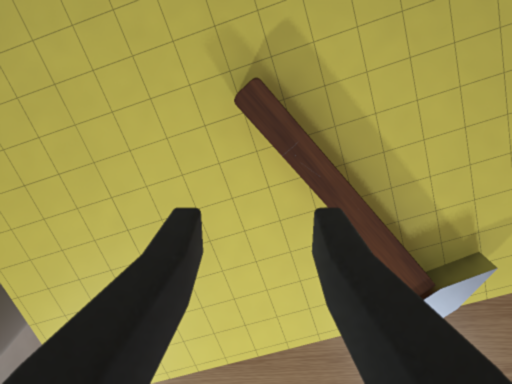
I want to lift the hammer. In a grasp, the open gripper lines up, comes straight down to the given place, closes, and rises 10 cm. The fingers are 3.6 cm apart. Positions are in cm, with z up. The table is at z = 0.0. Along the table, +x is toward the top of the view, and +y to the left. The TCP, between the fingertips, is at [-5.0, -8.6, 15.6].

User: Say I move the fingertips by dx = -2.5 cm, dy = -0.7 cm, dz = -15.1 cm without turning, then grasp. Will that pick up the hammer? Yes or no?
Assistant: No

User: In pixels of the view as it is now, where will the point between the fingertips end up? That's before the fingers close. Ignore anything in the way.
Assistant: [267, 169]

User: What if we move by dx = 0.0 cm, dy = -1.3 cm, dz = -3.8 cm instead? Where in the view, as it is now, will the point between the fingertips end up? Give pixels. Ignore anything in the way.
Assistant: [288, 192]
